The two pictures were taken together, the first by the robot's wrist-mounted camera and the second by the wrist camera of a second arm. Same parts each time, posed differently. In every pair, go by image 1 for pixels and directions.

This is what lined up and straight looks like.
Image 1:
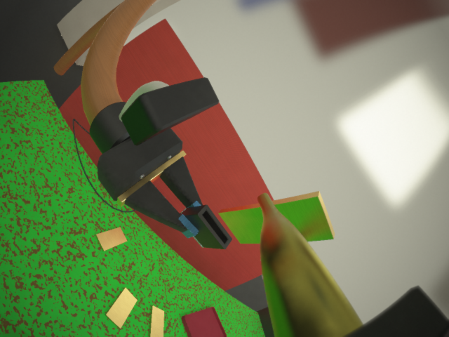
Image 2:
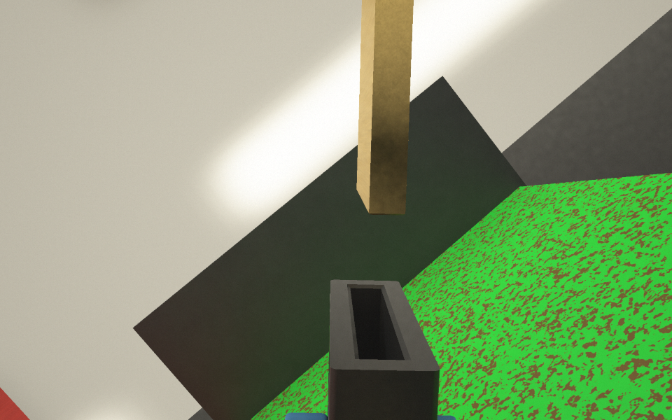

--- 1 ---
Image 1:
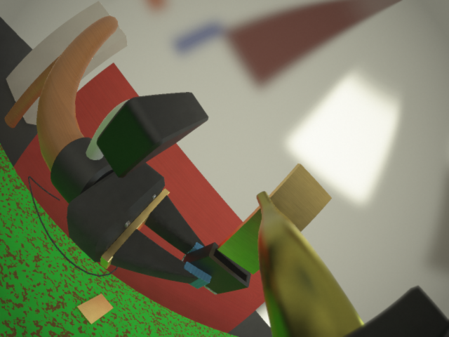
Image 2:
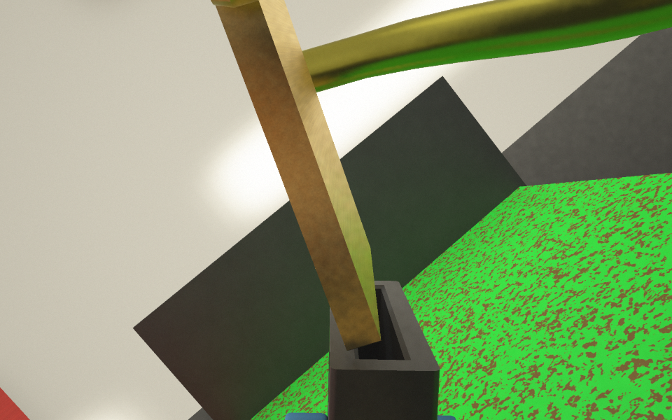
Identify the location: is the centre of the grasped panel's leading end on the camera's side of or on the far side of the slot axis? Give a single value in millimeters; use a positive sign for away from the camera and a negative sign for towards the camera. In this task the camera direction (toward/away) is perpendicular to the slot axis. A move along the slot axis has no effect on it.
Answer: +0.4

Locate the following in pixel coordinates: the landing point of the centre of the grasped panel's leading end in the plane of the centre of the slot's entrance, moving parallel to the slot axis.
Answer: [231, 262]

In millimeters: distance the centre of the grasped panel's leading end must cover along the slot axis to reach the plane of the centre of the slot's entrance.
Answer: 4.4 mm

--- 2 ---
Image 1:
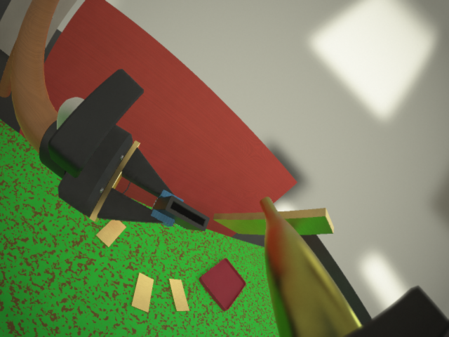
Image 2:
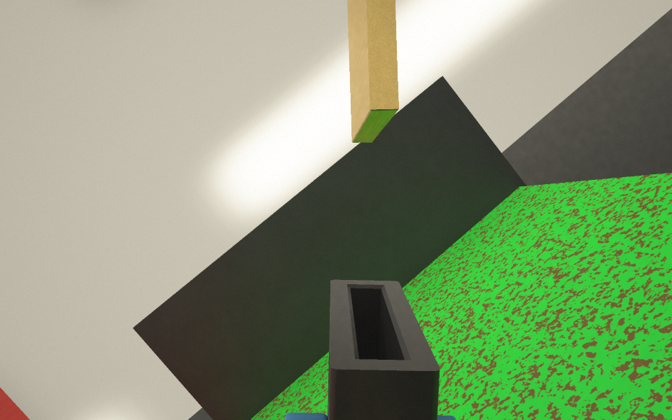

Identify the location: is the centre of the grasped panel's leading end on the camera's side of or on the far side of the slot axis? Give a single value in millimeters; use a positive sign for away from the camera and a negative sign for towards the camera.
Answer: +17.1

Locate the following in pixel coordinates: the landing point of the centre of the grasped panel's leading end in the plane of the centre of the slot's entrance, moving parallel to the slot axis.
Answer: [205, 223]

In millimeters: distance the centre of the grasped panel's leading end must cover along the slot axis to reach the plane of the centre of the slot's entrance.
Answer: 30.3 mm

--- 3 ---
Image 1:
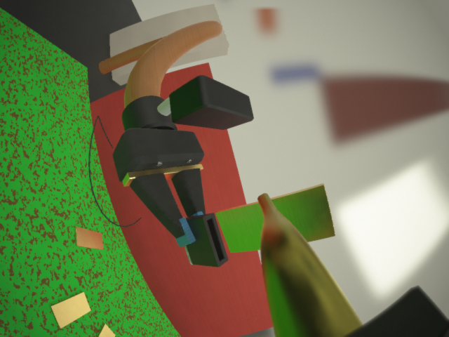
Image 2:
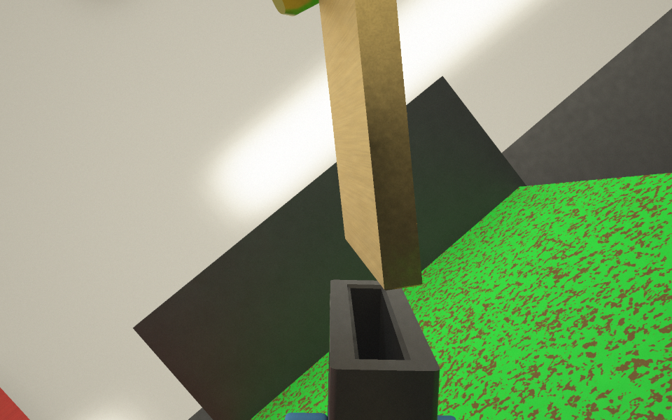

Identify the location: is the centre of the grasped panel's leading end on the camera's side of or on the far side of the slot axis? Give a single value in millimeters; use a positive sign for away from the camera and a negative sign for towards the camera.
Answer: -1.7

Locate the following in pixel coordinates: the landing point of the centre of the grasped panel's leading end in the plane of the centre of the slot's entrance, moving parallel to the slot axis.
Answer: [214, 233]

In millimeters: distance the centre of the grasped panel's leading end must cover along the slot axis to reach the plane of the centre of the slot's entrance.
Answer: 10.7 mm
